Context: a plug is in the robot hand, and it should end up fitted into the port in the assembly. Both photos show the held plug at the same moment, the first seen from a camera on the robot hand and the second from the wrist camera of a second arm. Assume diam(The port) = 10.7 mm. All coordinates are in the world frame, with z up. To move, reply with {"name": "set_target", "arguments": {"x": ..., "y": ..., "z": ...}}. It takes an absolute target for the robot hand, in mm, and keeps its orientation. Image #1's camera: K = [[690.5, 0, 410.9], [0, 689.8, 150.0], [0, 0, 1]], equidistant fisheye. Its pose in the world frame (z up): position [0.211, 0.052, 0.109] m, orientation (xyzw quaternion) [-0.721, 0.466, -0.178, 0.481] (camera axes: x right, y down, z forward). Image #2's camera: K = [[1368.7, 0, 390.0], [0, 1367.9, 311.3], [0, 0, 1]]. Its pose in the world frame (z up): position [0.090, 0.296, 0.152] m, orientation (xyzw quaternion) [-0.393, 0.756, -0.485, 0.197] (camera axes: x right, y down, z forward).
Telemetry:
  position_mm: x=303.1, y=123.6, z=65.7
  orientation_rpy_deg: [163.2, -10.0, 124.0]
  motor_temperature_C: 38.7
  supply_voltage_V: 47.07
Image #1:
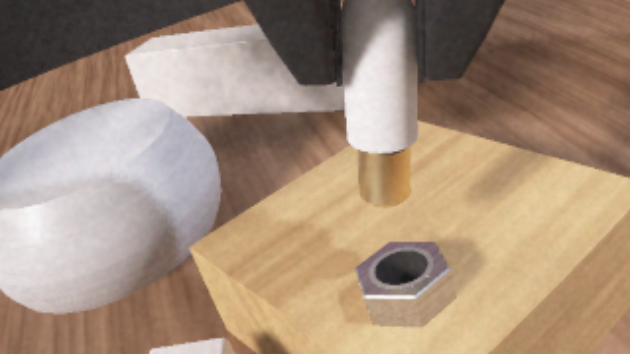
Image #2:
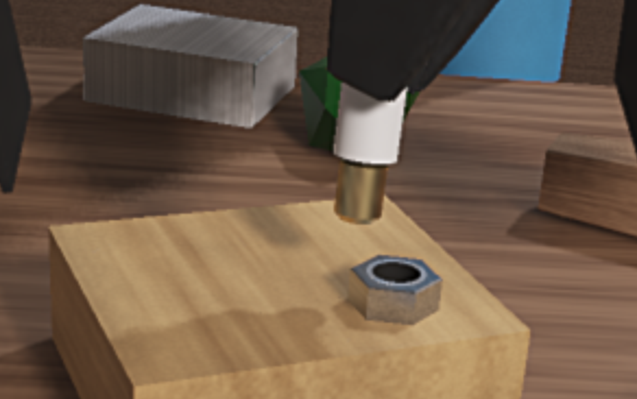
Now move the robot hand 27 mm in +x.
{"name": "set_target", "arguments": {"x": 330.1, "y": 123.6, "z": 65.7}}
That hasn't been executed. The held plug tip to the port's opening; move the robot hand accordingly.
{"name": "set_target", "arguments": {"x": 295.4, "y": 117.7, "z": 55.2}}
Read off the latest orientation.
[163.2, -10.0, 124.0]
